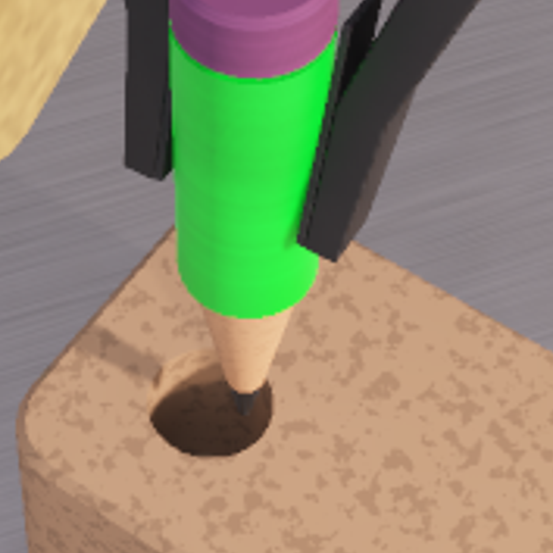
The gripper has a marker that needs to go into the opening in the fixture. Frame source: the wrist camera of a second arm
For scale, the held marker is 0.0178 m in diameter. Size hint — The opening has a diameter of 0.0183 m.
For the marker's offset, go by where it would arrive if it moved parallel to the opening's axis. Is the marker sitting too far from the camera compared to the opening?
No
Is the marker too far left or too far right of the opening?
right
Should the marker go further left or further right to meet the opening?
left
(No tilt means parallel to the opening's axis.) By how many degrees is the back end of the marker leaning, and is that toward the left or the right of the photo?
2°, toward the left.
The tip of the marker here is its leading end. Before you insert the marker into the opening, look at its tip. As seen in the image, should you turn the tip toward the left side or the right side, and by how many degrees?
The left side, 2 degrees
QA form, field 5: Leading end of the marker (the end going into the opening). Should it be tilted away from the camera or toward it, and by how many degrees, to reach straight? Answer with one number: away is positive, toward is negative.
-3°
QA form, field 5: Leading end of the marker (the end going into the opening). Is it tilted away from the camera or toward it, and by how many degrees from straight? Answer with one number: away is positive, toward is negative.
3°
